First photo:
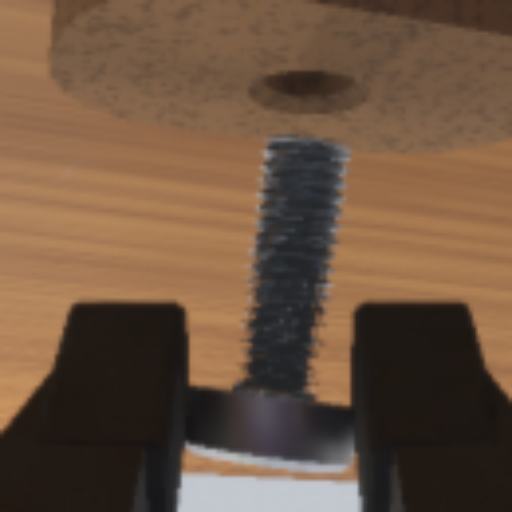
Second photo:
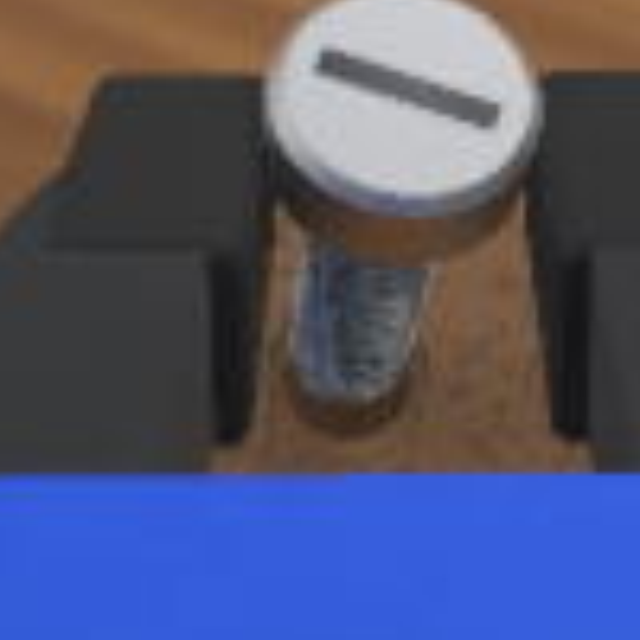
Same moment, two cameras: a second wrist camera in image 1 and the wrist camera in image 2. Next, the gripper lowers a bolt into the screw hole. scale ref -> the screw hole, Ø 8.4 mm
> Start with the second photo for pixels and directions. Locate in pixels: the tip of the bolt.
(347, 348)
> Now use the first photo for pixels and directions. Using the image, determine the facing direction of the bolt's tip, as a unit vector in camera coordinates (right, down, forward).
[0.13, -0.99, 0.04]
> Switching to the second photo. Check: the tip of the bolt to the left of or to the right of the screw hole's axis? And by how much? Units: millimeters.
0.1 mm left
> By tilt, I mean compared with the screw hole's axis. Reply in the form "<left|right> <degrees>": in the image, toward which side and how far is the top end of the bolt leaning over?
right 6
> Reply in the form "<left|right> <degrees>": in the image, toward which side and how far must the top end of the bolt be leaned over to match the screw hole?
left 6
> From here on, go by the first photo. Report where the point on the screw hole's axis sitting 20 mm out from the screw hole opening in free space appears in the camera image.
(304, 312)
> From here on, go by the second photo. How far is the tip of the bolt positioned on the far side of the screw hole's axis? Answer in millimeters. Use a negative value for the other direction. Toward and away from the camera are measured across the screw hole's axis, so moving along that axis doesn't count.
-0.1
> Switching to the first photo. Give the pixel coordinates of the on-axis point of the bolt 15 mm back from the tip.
(285, 310)
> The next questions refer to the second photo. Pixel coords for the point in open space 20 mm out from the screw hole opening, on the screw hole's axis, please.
(349, 252)
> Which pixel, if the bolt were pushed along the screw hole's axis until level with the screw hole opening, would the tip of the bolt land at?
(347, 373)
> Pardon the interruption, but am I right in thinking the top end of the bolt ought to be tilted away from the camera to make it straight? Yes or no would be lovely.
No
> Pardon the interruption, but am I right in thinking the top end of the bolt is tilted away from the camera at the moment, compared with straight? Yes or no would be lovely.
Yes
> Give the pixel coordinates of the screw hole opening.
(348, 371)
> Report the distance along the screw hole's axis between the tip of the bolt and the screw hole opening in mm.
4.7 mm
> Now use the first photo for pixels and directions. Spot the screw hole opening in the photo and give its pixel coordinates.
(308, 93)
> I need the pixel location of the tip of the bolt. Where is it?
(308, 143)
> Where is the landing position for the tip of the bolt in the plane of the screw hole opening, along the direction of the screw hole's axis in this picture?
(309, 93)
